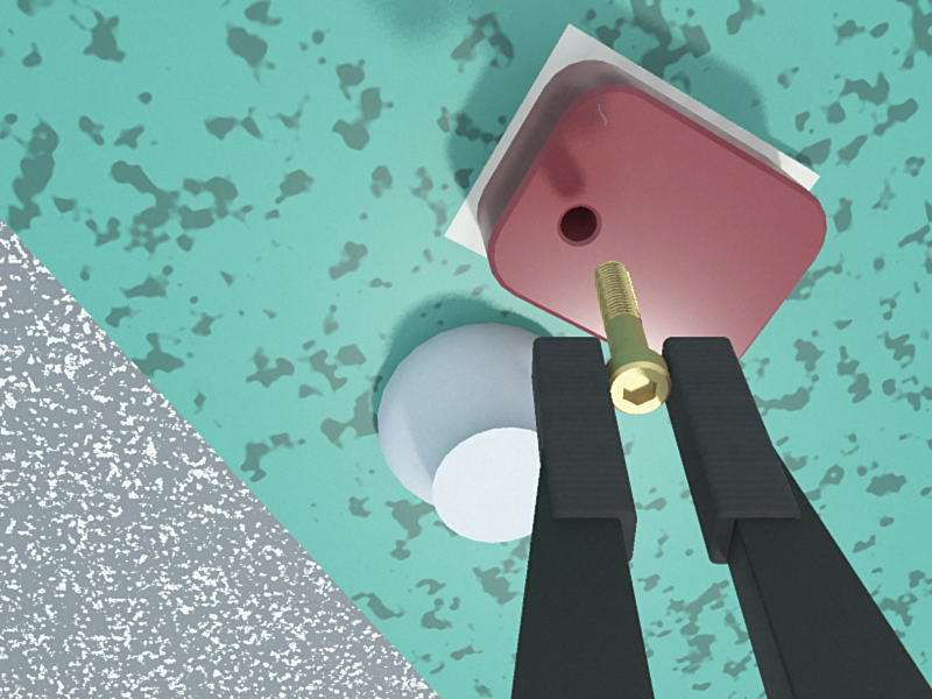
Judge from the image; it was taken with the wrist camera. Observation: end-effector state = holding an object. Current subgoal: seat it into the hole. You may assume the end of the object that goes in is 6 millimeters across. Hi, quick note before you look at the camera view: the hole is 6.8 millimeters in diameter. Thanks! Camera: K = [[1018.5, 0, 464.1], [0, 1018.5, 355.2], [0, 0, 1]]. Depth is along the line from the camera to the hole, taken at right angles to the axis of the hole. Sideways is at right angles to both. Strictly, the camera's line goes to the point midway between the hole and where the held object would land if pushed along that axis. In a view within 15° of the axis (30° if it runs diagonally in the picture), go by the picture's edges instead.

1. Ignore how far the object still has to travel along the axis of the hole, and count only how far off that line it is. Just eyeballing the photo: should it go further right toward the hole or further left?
It should go further left.
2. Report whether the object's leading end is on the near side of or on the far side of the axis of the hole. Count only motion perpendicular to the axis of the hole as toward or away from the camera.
Far side
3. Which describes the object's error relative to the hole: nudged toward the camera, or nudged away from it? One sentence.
It's nudged away from the camera.
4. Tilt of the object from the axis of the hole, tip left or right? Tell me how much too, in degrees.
Right, 7°
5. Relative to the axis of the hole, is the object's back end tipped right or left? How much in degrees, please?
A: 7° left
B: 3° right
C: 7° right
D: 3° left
A
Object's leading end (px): x=610, y=275
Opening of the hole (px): x=579, y=225
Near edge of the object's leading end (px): x=603, y=261
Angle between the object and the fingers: 0°
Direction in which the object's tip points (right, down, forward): [0.00, -0.55, 0.84]
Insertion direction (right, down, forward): [-0.08, -0.45, 0.89]
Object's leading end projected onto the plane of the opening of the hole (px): x=591, y=240
